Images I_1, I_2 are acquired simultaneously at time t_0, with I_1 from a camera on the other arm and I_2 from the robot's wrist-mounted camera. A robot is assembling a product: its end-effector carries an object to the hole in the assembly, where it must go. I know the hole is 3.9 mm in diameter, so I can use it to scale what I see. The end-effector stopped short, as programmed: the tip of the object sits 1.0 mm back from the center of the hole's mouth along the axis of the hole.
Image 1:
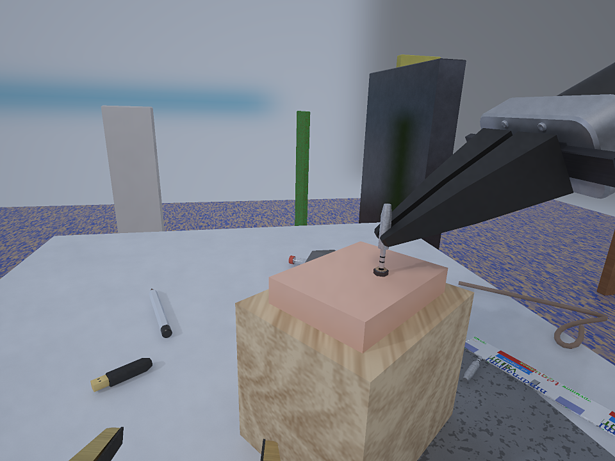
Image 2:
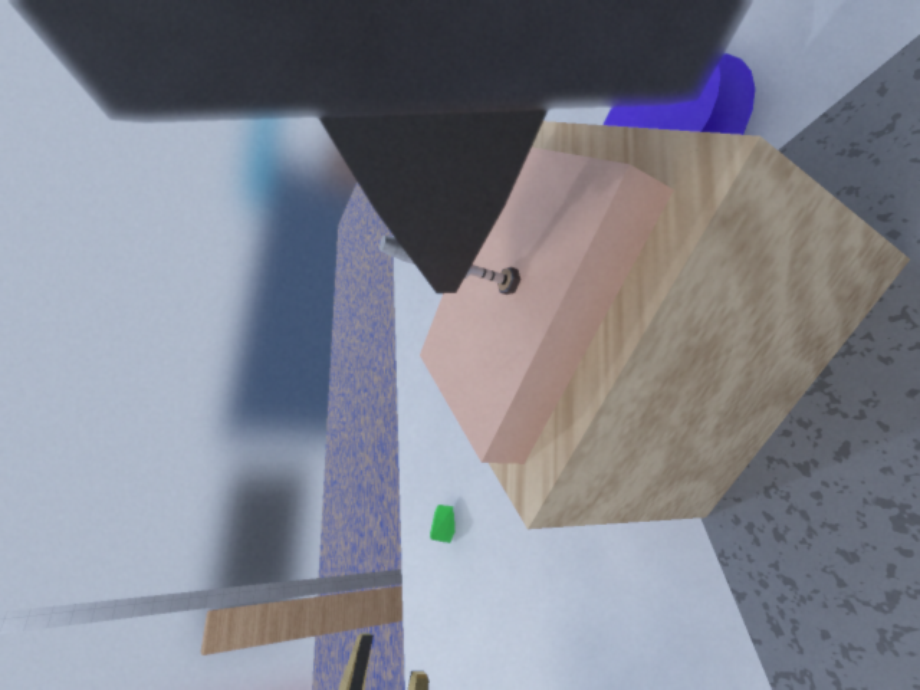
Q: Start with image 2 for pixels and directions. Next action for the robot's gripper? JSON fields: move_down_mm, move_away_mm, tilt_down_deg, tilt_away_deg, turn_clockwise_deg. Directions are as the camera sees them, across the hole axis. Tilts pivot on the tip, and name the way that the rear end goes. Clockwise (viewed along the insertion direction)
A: {"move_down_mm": 0.0, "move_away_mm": 0.0, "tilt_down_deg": 0, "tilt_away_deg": 0, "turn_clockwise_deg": 0}
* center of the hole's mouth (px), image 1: (381, 269)
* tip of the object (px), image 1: (381, 267)
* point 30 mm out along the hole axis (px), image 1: (385, 225)
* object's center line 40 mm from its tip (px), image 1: (387, 209)
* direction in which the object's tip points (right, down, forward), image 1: [-0.03, 0.95, 0.31]
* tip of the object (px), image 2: (502, 278)
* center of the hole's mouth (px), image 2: (504, 279)
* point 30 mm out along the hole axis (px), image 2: (425, 255)
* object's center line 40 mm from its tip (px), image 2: (392, 245)
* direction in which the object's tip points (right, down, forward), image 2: [0.86, 0.16, 0.49]
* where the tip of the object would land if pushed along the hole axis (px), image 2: (504, 279)
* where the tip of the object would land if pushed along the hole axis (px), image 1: (381, 269)
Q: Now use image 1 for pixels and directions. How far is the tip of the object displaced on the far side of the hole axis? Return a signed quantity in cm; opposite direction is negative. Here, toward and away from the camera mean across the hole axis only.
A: 0.00
